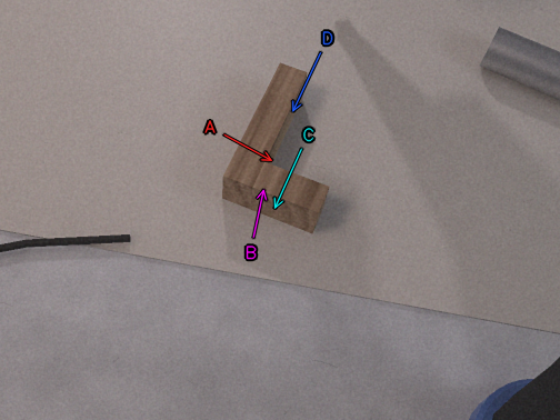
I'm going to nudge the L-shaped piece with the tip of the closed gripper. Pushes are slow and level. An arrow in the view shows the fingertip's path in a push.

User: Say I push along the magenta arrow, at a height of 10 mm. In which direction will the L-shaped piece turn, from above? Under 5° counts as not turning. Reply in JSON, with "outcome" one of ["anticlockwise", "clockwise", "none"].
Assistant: {"outcome": "none"}

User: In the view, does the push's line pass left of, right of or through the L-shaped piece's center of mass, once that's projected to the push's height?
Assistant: Through it

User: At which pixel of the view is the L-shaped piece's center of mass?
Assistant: (272, 153)

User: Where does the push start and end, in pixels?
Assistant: From (253, 237) to (263, 190)
